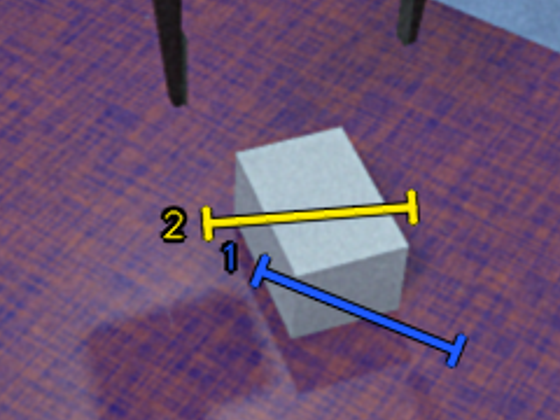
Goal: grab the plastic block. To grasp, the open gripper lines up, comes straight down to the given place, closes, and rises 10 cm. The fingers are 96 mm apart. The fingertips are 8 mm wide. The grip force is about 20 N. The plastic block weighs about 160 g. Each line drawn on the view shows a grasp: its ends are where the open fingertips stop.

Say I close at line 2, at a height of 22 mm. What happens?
It's held firmly, and lifts cleanly.
